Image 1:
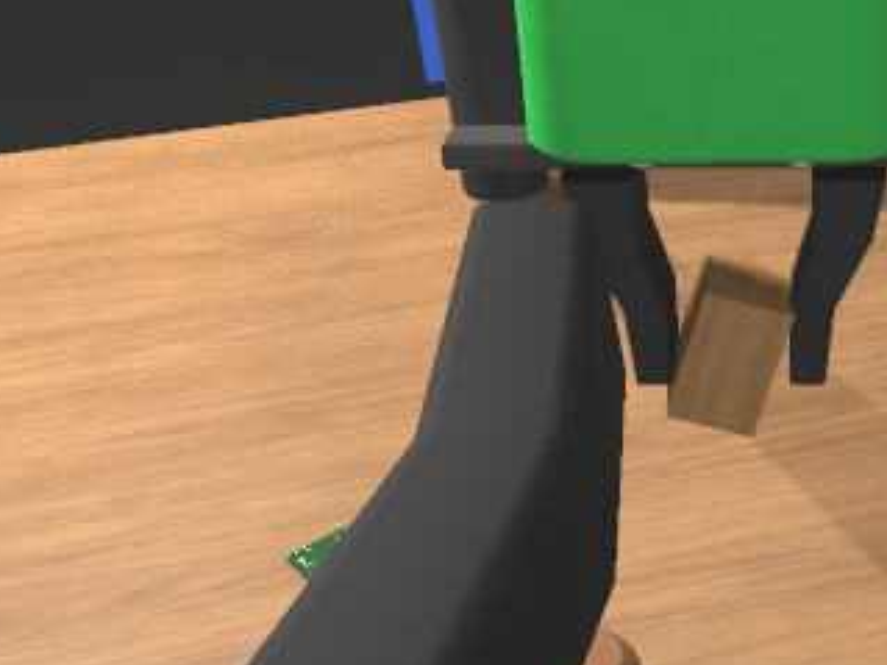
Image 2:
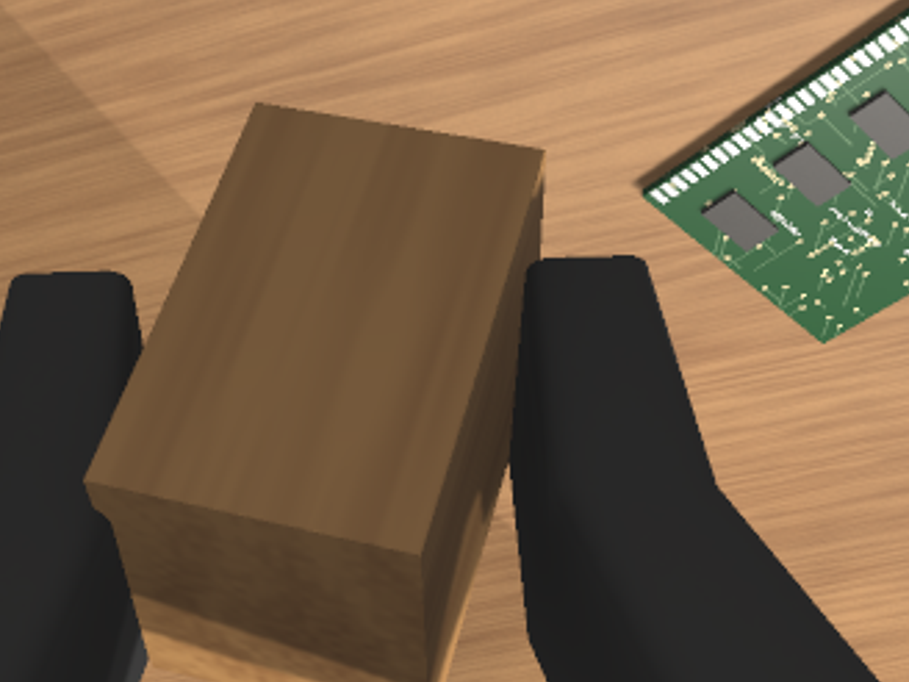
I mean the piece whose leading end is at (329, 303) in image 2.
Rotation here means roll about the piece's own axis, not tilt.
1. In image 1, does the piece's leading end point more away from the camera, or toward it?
toward
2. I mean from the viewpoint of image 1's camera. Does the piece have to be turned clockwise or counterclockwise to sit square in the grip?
counterclockwise
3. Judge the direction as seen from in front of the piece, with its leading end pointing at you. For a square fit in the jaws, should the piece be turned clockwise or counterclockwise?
counterclockwise
